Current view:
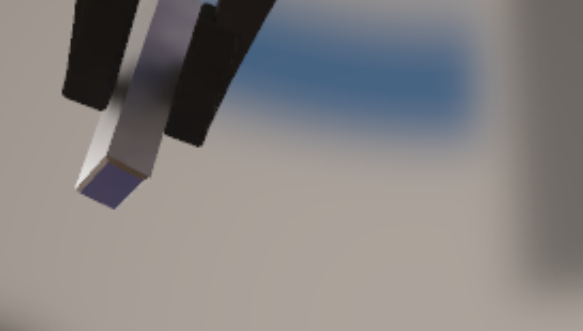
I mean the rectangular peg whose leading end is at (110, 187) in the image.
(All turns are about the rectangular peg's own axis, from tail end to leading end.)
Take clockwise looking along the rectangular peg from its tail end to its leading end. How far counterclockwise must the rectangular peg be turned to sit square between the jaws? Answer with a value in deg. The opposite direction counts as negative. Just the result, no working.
-15

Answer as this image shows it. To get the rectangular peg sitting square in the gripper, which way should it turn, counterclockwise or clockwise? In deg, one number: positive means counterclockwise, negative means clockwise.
15

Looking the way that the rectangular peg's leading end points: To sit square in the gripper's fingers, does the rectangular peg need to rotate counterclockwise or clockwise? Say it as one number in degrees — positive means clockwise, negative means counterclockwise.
15

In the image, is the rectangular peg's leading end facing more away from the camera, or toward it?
toward
